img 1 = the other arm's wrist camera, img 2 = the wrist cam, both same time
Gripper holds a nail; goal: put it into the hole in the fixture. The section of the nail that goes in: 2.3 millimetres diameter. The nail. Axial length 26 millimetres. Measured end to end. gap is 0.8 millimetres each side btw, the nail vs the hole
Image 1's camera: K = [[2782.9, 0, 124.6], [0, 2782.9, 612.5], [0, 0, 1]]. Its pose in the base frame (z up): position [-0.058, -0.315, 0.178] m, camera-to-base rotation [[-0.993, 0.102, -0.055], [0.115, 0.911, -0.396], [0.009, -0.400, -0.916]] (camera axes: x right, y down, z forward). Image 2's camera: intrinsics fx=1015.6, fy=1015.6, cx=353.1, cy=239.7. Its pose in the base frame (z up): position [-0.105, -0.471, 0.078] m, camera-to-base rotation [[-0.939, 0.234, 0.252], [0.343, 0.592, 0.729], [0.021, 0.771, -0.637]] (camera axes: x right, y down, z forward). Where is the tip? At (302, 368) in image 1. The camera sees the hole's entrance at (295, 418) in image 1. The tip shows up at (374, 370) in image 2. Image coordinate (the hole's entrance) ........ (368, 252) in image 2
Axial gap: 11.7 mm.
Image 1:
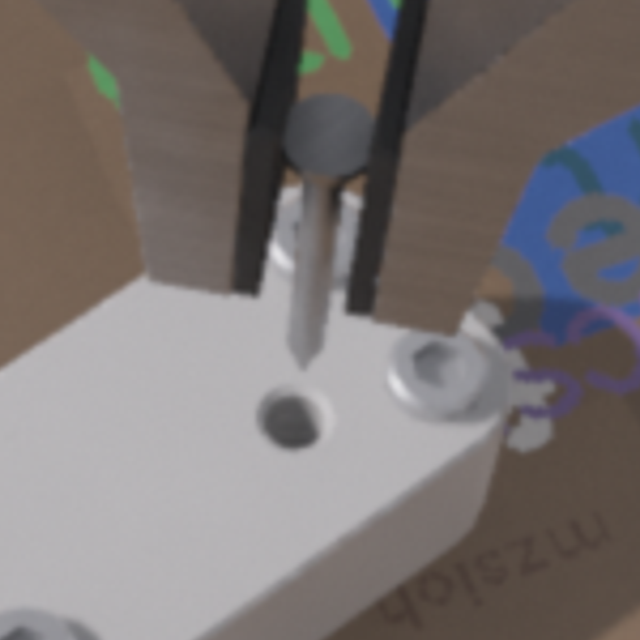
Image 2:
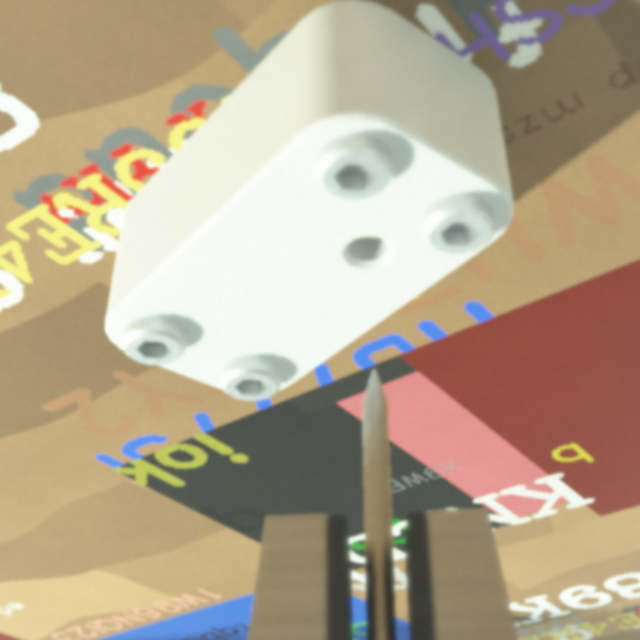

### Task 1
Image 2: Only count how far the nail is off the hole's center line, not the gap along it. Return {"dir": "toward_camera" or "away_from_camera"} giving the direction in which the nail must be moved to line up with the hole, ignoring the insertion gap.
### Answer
{"dir": "toward_camera"}
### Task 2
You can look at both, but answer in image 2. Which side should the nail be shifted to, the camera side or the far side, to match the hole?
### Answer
The camera side, 2.7 mm.
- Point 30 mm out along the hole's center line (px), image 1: (330, 168)
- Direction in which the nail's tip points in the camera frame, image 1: [0.00, 0.39, 0.92]
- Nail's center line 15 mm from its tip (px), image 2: (378, 526)
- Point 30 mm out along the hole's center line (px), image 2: (379, 550)
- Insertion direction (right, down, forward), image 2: [-0.02, -0.77, 0.64]
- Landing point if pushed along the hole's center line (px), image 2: (370, 269)
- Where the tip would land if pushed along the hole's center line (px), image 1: (290, 454)
